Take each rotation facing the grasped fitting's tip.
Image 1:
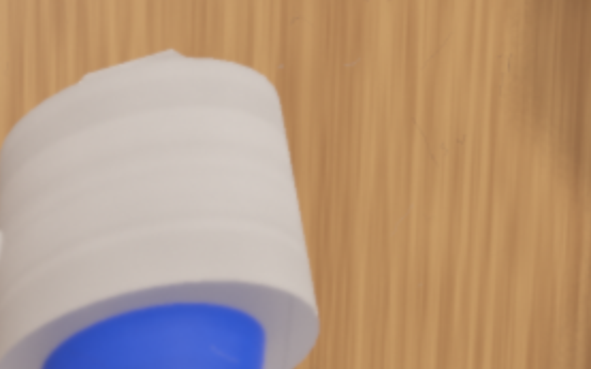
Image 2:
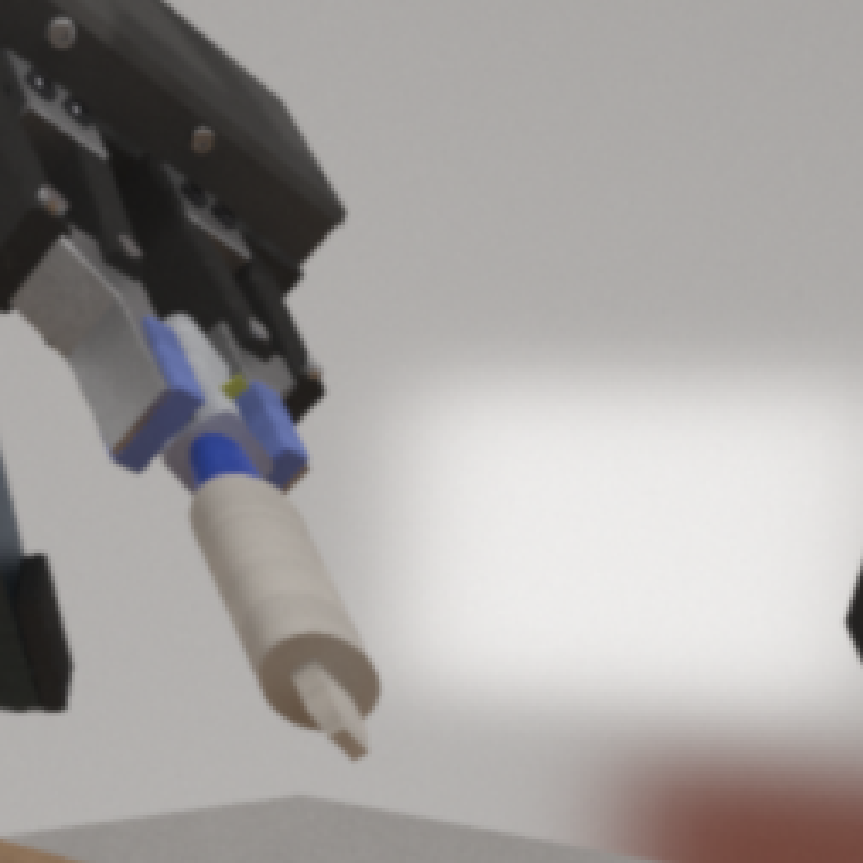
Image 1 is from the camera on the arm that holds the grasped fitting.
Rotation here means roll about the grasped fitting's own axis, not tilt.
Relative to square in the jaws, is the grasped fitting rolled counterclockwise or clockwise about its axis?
clockwise
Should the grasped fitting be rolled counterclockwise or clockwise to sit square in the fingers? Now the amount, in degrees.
18° counterclockwise
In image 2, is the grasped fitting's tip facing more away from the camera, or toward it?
toward
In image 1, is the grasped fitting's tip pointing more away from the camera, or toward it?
away
